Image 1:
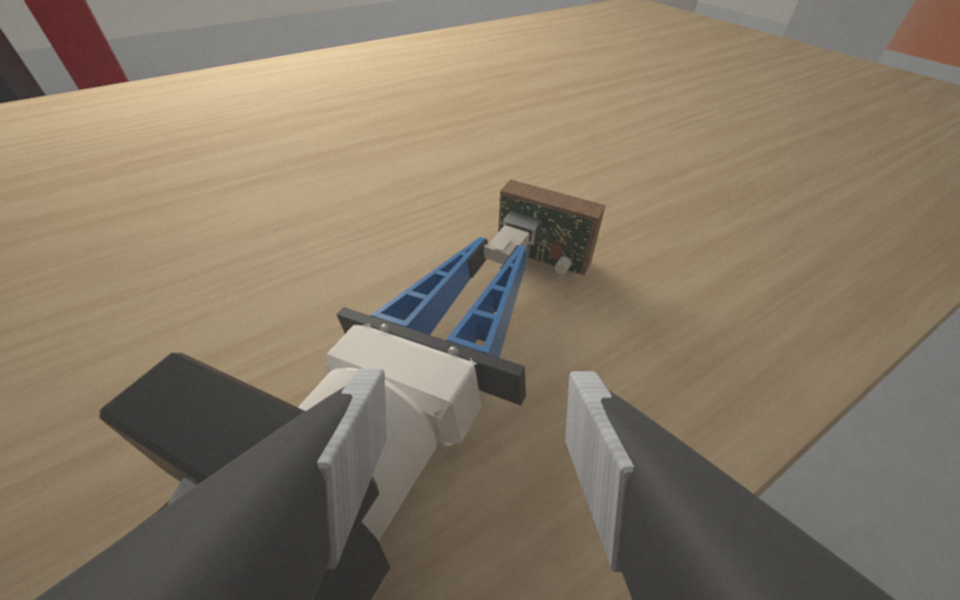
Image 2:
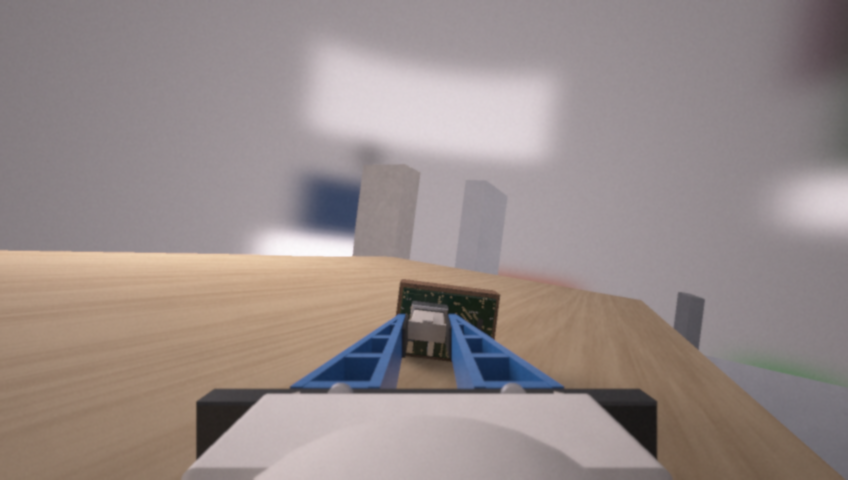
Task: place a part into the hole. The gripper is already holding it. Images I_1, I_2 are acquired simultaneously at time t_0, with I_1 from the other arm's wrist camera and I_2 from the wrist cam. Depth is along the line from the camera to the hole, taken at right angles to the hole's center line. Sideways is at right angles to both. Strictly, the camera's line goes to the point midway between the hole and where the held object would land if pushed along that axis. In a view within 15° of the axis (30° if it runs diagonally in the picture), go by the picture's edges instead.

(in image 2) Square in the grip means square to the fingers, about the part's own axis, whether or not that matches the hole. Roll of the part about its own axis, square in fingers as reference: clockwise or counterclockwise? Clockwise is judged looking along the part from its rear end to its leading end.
Clockwise
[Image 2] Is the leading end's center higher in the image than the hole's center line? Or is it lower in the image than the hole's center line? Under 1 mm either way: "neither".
neither
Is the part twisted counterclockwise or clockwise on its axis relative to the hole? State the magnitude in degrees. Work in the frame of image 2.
1° counterclockwise
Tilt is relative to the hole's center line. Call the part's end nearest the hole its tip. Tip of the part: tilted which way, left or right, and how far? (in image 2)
2° to the right
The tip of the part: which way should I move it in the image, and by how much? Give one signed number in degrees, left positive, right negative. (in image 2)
2°
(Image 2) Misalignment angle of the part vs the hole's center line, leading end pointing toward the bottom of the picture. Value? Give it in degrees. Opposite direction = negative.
0
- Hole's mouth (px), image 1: (518, 232)
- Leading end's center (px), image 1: (516, 234)
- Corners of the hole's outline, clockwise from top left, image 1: (505, 222), (532, 231), (530, 242), (505, 234)
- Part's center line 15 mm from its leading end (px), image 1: (504, 248)
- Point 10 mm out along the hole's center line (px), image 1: (511, 242)
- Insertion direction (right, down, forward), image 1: [0.46, -0.63, 0.62]
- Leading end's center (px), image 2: (428, 318)
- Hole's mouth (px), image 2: (428, 317)
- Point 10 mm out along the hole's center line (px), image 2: (428, 323)
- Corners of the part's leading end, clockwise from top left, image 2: (414, 309), (443, 313), (442, 327), (412, 323)
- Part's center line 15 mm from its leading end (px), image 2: (427, 326)
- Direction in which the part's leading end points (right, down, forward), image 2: [0.04, 0.00, 1.00]
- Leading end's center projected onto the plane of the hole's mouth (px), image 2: (428, 317)
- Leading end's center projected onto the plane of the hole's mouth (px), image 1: (517, 232)
